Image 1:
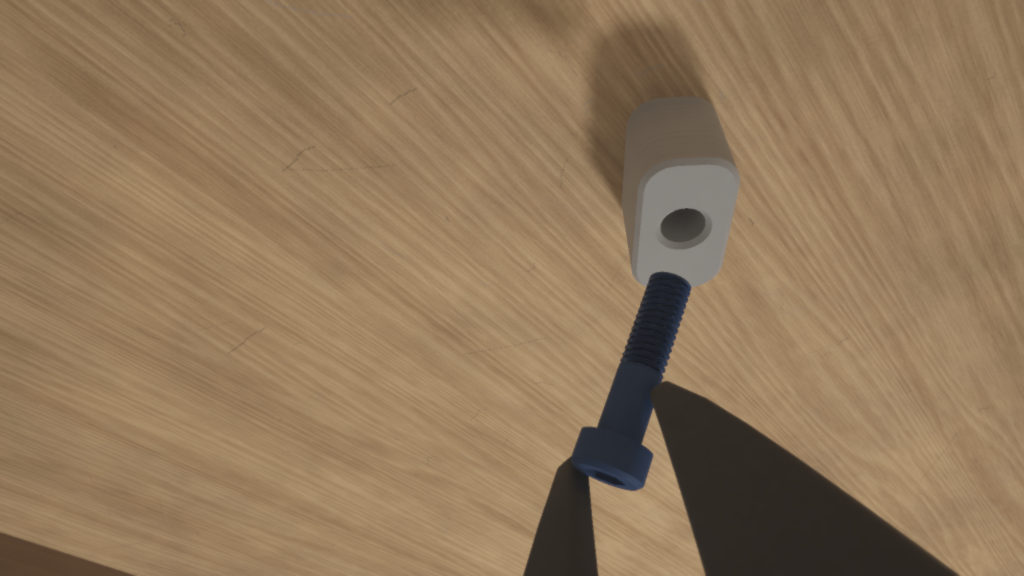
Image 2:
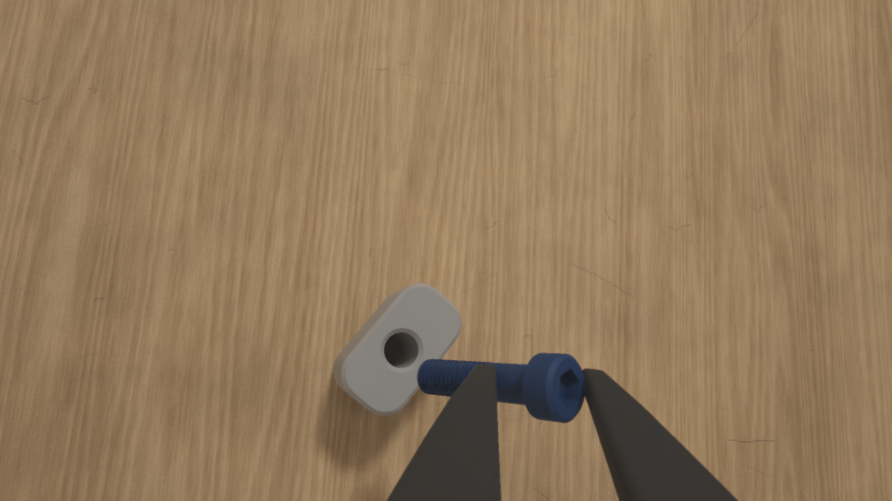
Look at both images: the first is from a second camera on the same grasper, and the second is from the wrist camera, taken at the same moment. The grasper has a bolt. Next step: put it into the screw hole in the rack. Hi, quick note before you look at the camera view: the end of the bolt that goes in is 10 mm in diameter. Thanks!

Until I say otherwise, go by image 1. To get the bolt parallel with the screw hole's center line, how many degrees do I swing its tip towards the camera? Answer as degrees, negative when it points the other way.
-12
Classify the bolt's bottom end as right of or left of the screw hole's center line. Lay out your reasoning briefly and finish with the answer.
Tip at (670, 282), screw hole at (683, 229)
Gap along the axis ≈ 22.1 mm
Pushed straight in, it lands at (657, 219)
Its miss has a component of 23.4 px left
Scale that way ≈ 4.08 px/mm
Offset = 23.4 / 4.08 = 5.7 mm
Final answer: left
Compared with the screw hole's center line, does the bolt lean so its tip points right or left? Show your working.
Tip at (670, 282)
30 mm back along its center line: (630, 402)
If it were straight, that would be at (693, 391)
The difference has a component of 66.4 px left
At about 4.99 px/mm, that's 66.4 / 4.99 = 13.3 mm
Its back end leans asin(13.3 / 30) = 26° that way, so its tip points right
Final answer: right
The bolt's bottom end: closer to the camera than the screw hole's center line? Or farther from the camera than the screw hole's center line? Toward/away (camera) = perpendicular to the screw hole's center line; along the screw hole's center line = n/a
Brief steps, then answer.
Tip at (670, 282), screw hole at (683, 229)
Gap along the axis ≈ 22.1 mm
Pushed straight in, it lands at (657, 219)
Its miss has a component of 15.1 px closer to the camera
Scale that way ≈ 2.95 px/mm
Offset = 15.1 / 2.95 = 5.1 mm
Final answer: closer
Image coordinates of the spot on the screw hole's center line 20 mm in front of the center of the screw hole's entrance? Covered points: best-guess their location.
(697, 285)
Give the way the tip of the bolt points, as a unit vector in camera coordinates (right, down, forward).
[0.38, -0.85, 0.38]
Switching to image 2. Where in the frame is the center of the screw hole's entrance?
(402, 350)
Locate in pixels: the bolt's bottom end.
(428, 376)
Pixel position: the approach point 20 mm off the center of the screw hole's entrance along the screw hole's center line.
(416, 351)
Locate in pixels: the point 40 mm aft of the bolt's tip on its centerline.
(545, 386)
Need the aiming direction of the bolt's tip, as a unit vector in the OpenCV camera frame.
[-0.71, 0.10, 0.70]
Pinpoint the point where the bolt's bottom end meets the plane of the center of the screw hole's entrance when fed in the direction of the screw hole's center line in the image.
(411, 372)
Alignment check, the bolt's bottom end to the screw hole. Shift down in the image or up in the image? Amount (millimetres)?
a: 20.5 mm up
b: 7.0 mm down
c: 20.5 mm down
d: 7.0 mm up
d
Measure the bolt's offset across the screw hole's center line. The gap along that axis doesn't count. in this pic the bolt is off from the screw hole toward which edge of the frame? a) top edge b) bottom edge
b
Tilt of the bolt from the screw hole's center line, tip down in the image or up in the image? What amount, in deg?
up, 1°
